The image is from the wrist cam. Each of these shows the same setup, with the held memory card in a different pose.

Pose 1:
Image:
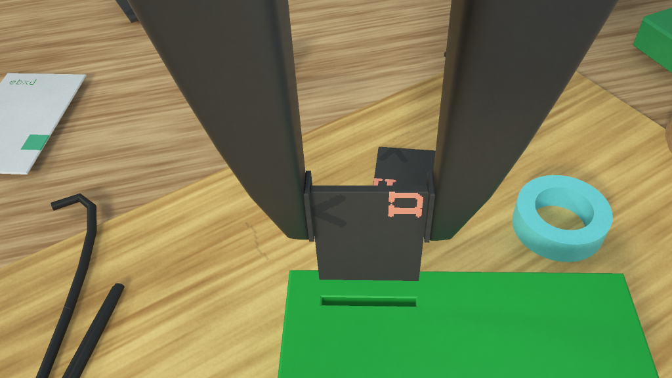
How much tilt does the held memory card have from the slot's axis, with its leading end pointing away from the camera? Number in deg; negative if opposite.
0
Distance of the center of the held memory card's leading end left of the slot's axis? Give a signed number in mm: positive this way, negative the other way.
0.0

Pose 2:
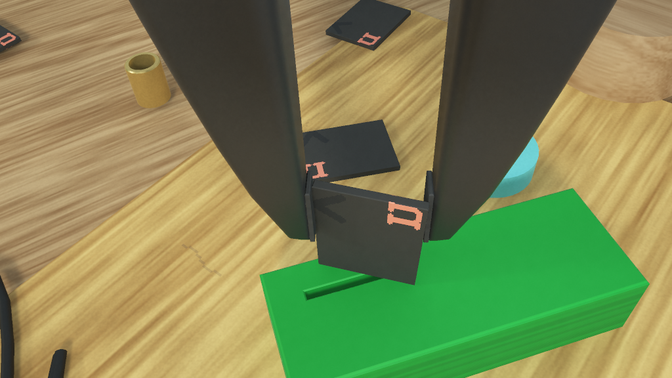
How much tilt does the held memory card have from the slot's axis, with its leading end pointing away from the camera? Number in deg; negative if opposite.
+6
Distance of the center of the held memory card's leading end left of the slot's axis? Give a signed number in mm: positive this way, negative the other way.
-3.2

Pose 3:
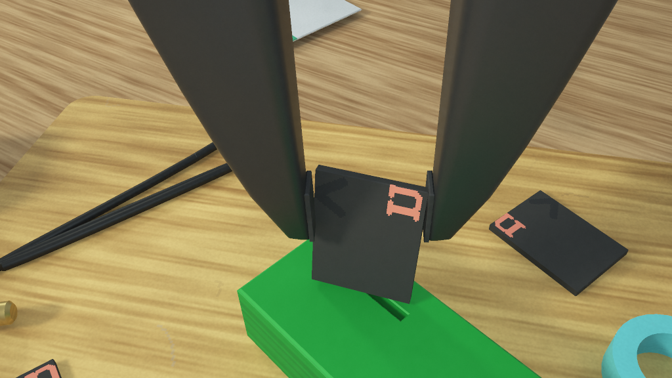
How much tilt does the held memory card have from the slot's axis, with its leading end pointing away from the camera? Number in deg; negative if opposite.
-10
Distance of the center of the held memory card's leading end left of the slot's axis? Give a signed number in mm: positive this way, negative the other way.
+1.4

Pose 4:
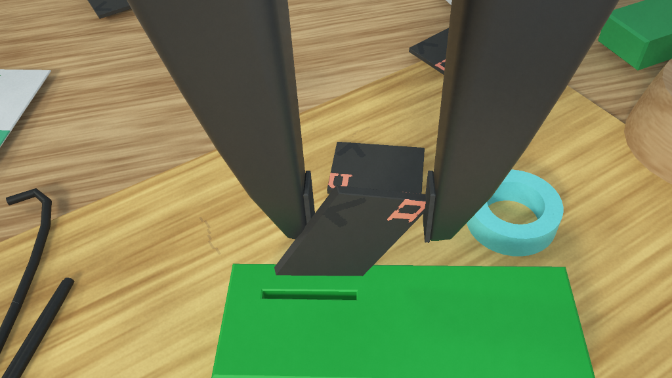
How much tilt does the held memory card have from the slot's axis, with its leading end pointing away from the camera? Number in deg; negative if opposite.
+4
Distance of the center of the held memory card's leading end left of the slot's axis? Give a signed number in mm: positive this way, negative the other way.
-3.3
